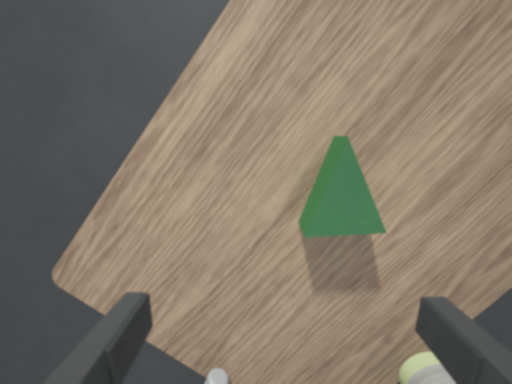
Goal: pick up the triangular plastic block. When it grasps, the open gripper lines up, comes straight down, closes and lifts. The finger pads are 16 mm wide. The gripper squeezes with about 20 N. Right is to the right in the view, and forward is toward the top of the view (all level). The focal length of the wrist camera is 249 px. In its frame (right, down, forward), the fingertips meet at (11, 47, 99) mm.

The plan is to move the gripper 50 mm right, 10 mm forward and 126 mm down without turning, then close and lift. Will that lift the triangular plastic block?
Yes
